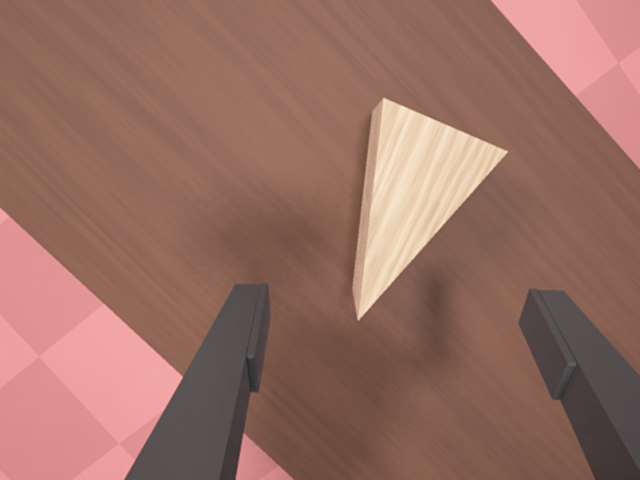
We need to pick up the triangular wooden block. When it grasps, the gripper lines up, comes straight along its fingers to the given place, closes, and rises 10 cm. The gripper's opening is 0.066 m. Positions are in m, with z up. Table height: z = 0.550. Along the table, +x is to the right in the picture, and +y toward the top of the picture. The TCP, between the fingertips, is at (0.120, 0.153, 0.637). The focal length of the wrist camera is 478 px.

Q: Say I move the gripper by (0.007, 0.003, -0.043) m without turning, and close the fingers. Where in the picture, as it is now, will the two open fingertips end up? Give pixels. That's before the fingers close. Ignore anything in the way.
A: (304, 257) and (493, 260)

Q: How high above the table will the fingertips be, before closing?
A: 0.044 m

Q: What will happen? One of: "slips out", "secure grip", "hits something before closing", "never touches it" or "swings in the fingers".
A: slips out

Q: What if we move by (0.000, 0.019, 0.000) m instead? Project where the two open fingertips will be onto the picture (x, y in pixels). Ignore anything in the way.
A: (268, 228) and (528, 232)

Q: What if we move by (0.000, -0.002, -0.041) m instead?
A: (284, 272) and (475, 276)

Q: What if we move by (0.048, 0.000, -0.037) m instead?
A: (425, 269) and (624, 273)

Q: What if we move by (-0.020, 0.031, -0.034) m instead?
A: (219, 175) and (424, 179)

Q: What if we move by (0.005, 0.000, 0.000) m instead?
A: (289, 300) and (543, 305)

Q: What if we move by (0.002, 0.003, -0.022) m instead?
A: (283, 270) and (500, 274)
